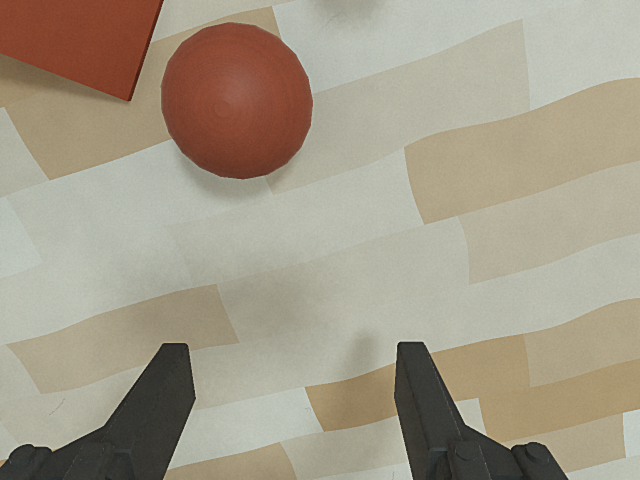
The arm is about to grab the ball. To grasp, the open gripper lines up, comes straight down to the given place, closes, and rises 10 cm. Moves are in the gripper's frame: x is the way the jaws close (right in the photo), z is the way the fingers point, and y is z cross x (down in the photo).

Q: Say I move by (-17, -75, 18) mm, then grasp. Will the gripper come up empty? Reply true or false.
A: false

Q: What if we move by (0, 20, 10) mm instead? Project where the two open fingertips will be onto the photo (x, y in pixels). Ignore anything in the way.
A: (207, 400) and (387, 399)

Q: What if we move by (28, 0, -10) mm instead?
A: (274, 393) and (494, 392)

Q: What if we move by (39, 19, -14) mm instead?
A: (314, 452) and (528, 451)
